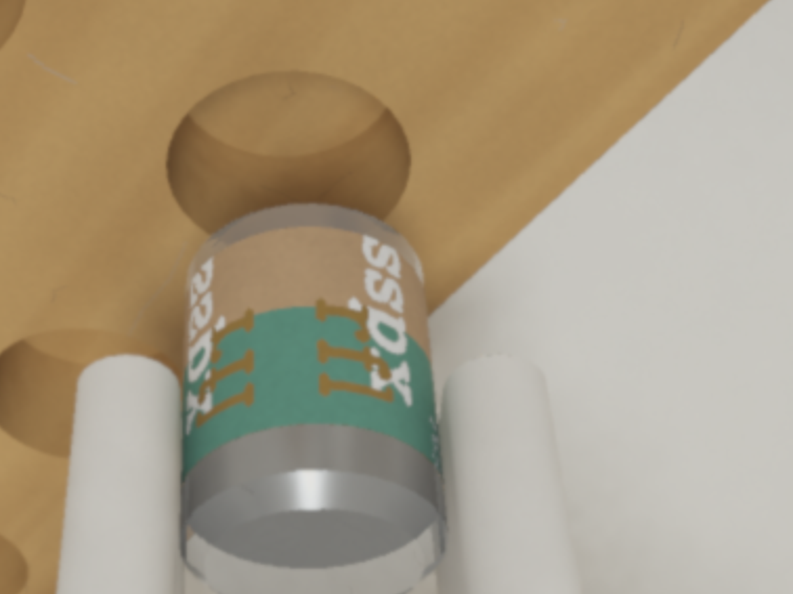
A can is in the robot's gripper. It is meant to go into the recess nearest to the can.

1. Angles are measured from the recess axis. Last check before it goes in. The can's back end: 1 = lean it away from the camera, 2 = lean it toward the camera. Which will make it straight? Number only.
2
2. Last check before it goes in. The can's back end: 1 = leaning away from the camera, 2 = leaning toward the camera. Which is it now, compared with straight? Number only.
1
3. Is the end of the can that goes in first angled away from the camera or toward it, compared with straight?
toward
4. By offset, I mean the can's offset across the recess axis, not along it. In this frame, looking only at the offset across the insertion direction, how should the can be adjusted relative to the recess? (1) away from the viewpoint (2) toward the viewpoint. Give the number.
1
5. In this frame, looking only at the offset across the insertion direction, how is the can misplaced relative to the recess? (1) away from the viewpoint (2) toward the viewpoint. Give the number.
2
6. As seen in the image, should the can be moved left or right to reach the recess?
Left
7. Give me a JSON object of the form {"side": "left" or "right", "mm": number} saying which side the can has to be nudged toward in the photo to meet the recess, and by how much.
{"side": "left", "mm": 1}
